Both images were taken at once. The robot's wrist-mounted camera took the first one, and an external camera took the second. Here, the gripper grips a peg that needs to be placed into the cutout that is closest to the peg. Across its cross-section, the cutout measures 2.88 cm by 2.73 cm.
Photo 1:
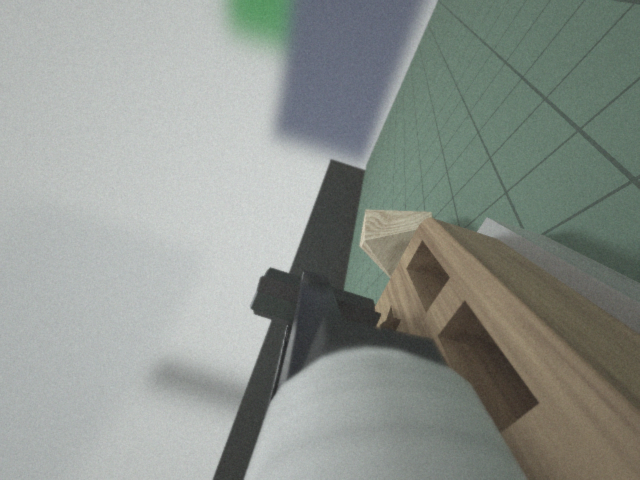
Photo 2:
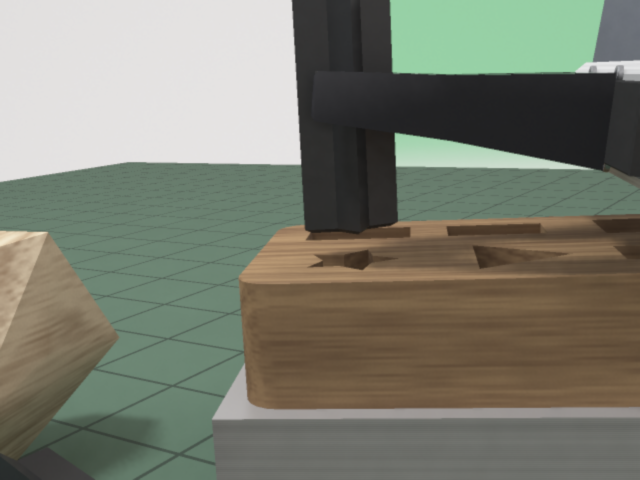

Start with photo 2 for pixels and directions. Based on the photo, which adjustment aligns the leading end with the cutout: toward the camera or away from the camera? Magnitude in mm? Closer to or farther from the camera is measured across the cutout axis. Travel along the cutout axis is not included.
0.1 mm away
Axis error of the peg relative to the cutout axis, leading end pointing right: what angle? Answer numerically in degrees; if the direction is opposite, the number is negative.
0.0
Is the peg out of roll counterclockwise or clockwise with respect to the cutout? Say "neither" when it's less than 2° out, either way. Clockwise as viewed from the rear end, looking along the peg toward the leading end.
neither
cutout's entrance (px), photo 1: [388, 330]
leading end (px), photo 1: [371, 325]
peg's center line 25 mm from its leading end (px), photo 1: [329, 312]
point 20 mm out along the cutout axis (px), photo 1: [355, 320]
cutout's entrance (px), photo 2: [350, 259]
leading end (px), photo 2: [348, 227]
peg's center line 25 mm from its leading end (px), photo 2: [344, 144]
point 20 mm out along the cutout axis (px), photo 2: [346, 194]
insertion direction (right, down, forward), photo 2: [0.05, 0.98, 0.19]
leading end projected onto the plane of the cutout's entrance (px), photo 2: [350, 259]
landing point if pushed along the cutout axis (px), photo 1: [388, 330]
